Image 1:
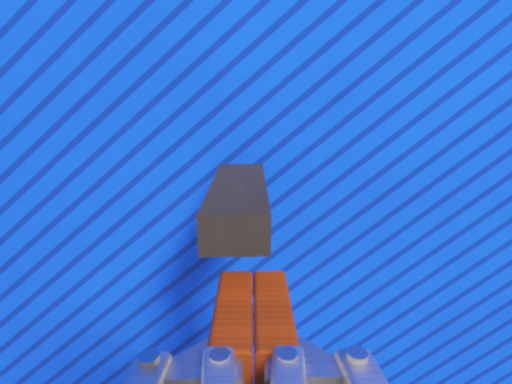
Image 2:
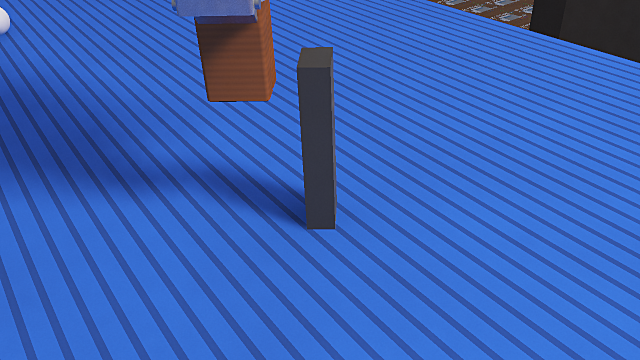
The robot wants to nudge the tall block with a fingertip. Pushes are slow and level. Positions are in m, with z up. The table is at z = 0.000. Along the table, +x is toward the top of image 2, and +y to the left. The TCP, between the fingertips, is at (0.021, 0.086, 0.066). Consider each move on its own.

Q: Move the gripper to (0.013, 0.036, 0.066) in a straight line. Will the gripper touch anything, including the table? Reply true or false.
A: true

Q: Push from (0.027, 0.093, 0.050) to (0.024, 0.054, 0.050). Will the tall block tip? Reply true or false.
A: true

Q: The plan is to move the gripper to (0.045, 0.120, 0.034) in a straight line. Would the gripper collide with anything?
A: No

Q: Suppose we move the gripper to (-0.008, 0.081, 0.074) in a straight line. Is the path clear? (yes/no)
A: yes

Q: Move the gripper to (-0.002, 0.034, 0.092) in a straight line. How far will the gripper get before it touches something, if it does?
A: About 0.013 m

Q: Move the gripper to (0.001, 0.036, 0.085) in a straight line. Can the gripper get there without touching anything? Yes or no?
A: No
